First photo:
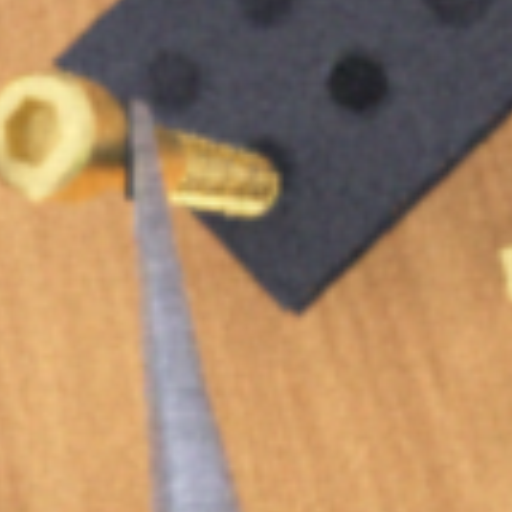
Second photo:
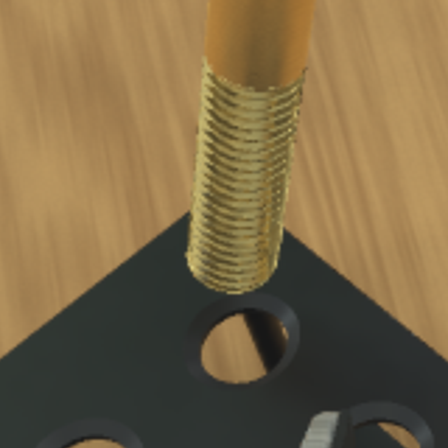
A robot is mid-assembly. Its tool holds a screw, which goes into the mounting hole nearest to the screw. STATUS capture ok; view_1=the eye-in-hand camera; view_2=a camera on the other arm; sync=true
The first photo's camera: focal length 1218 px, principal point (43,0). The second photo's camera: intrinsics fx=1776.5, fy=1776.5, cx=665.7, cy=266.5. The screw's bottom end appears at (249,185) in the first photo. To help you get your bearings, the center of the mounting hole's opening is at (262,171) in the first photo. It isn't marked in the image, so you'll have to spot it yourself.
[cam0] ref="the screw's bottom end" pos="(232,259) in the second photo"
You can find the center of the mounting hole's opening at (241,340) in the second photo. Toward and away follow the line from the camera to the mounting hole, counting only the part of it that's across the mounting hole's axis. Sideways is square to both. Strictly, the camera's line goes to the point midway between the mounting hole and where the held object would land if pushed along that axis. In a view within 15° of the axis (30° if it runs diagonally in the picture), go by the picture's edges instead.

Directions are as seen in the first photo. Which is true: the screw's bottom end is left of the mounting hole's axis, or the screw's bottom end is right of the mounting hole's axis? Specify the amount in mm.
left, 1.6 mm

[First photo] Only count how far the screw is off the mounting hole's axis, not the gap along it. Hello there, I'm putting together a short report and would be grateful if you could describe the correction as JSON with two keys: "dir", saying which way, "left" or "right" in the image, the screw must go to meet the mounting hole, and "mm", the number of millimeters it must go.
{"dir": "right", "mm": 1.6}

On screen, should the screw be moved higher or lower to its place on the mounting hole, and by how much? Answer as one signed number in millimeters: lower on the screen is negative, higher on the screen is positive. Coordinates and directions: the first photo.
+4.4 mm

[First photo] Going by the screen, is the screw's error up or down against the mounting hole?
The error is down on the screen.
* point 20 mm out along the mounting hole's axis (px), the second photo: (205,257)

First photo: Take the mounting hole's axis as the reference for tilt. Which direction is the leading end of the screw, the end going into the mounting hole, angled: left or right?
right

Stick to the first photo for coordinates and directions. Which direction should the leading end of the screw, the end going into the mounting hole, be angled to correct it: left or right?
left
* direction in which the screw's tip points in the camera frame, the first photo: [0.52, 0.22, 0.82]
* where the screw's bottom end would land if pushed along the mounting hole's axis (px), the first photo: (255,193)
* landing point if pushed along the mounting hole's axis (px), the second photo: (254,312)
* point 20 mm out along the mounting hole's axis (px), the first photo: (253,157)
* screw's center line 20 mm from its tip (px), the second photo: (242,166)
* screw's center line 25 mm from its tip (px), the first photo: (196,172)

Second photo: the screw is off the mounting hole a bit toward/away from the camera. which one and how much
away, 3.6 mm

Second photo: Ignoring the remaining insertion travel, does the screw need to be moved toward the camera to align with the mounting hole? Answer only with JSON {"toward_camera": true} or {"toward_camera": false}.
{"toward_camera": true}
